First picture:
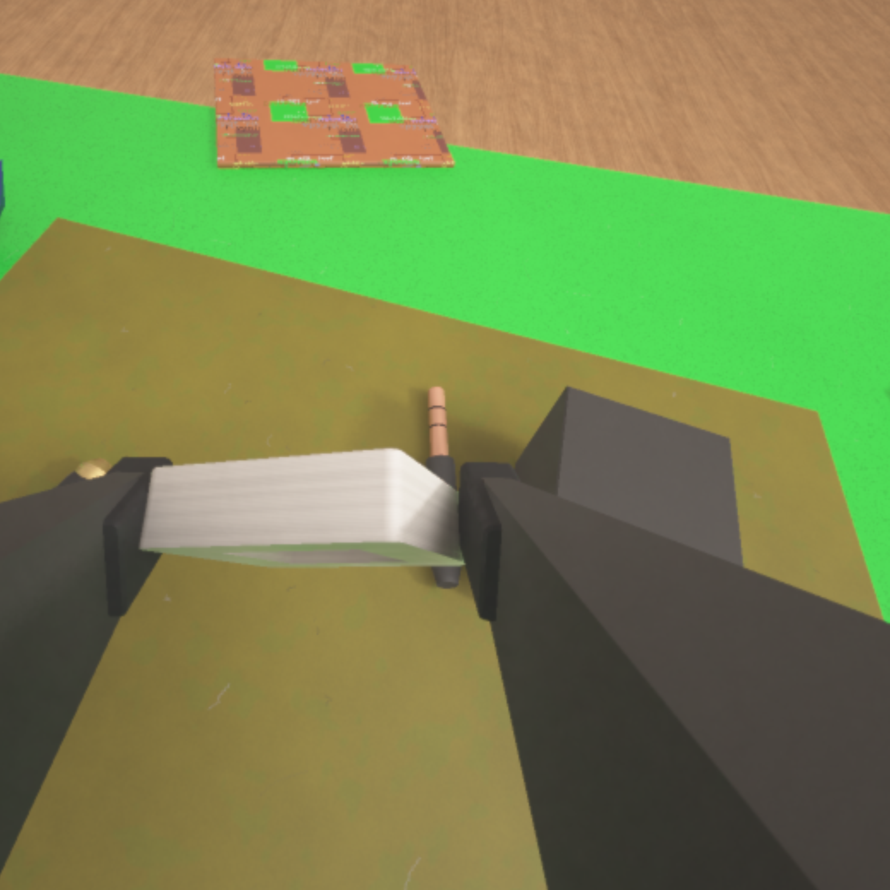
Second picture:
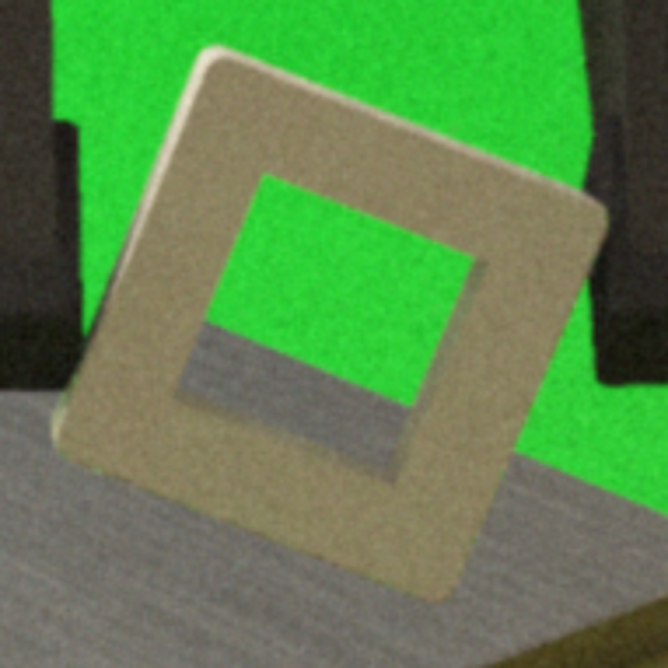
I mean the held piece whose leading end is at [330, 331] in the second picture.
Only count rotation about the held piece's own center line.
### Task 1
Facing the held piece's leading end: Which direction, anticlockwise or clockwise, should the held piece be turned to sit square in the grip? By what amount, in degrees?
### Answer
Anticlockwise, 22°

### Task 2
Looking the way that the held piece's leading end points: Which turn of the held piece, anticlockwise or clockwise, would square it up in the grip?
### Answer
Clockwise

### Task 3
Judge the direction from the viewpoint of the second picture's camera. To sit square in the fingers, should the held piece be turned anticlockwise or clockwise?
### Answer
Anticlockwise

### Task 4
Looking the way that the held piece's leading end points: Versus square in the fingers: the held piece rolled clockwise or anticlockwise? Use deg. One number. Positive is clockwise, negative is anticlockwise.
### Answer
-22
